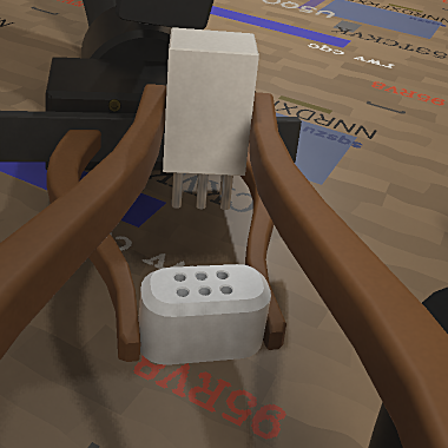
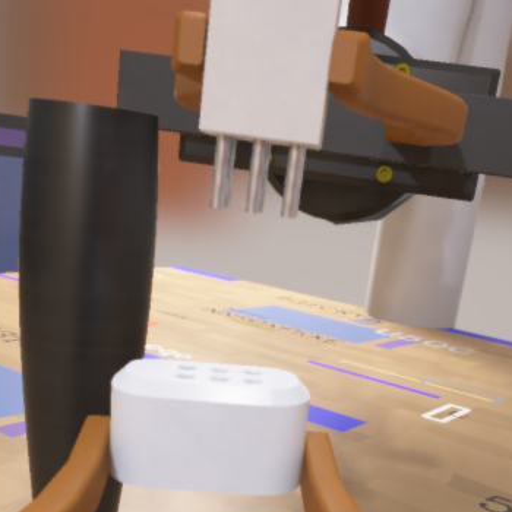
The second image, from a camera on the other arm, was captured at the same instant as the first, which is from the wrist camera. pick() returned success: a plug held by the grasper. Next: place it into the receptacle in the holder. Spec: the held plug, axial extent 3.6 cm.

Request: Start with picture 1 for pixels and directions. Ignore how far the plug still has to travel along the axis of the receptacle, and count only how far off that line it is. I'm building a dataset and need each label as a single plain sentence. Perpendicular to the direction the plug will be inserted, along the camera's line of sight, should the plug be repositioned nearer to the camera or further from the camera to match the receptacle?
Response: It should be repositioned further from the camera.

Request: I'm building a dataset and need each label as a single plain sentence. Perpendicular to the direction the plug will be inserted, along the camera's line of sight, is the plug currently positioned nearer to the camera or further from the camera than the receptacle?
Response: It is positioned nearer to the camera.

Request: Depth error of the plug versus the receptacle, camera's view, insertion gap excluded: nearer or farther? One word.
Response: nearer

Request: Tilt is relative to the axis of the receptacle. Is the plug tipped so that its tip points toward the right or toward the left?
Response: Its tip points toward the right.

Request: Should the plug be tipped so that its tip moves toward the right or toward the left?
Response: Its tip should move toward the left.

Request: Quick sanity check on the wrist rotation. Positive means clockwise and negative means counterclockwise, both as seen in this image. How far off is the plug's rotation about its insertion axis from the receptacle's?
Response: 9°

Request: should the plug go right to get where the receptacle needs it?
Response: yes

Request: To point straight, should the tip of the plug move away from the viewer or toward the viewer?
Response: toward

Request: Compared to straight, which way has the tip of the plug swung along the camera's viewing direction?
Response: Away from the camera

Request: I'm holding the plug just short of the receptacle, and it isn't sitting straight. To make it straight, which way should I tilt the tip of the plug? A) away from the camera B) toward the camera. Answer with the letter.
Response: B
